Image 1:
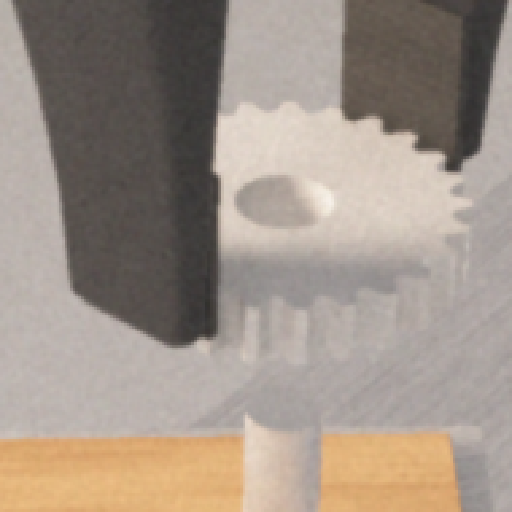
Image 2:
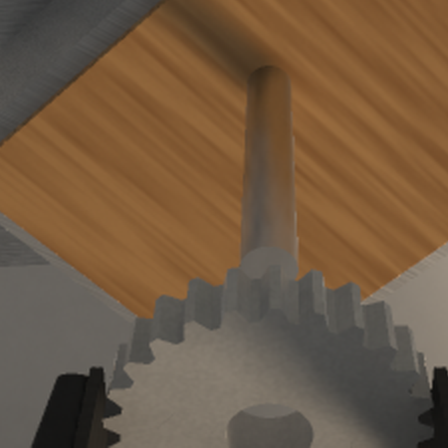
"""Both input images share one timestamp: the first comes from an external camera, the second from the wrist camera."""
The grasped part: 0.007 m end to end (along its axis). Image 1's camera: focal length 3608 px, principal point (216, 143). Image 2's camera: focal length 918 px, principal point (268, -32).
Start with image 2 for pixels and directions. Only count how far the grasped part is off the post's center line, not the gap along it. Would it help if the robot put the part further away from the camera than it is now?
No
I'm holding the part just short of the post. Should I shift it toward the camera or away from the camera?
I should shift it toward the camera.
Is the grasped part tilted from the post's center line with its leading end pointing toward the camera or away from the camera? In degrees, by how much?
0 degrees
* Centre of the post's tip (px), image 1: (284, 408)
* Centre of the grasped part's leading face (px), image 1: (282, 254)
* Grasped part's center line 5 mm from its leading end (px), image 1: (283, 218)
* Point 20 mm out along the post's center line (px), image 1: (288, 267)
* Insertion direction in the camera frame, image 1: [-0.01, 0.84, 0.54]
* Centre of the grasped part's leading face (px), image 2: (269, 388)
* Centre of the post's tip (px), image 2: (268, 269)
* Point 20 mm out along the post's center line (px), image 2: (268, 375)
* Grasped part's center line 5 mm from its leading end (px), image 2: (269, 420)
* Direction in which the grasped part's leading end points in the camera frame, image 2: [0.01, -0.41, 0.91]
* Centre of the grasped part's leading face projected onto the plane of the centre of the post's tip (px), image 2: (269, 274)
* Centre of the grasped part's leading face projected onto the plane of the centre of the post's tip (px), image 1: (277, 405)
